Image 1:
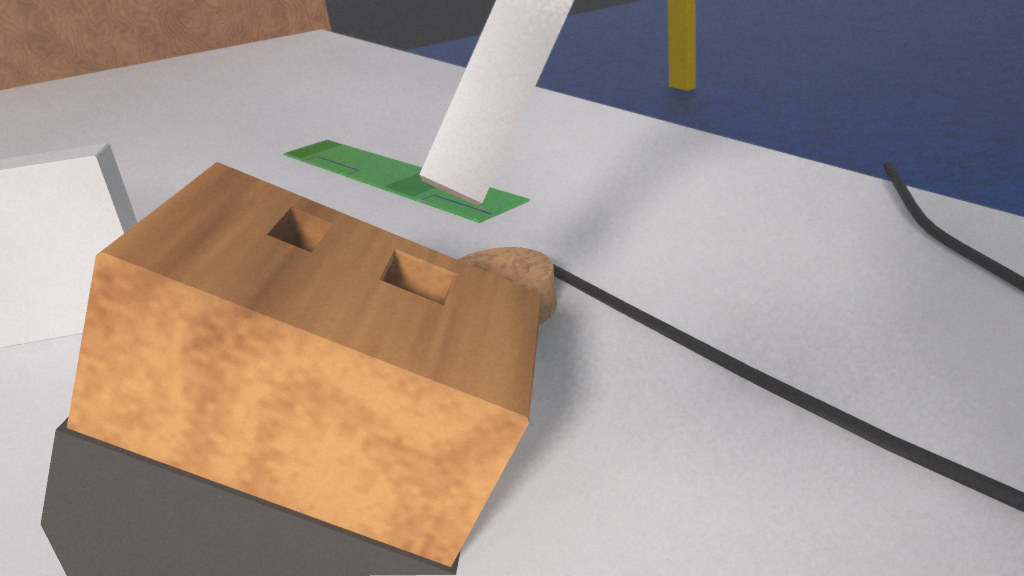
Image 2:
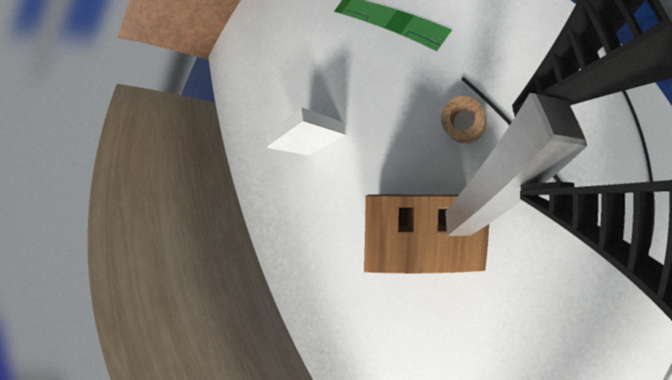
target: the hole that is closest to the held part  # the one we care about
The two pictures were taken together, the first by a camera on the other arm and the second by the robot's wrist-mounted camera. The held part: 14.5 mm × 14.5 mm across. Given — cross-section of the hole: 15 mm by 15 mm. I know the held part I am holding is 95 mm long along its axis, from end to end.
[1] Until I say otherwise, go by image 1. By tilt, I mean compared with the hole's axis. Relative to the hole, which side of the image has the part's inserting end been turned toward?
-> Left
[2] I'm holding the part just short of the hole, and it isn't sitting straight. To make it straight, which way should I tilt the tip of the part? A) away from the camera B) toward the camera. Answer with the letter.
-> A
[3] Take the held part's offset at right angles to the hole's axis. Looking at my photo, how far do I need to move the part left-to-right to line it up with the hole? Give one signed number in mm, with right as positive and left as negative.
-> +1.0 mm
